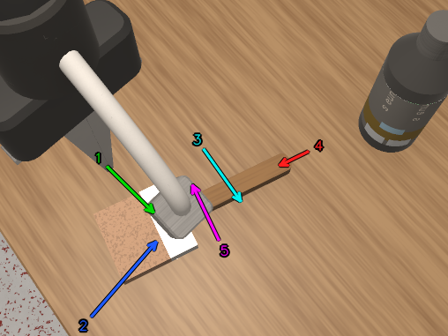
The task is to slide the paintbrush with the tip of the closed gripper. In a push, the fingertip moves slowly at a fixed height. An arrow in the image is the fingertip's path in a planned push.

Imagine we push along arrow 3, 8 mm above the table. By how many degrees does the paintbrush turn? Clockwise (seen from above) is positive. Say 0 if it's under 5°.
17
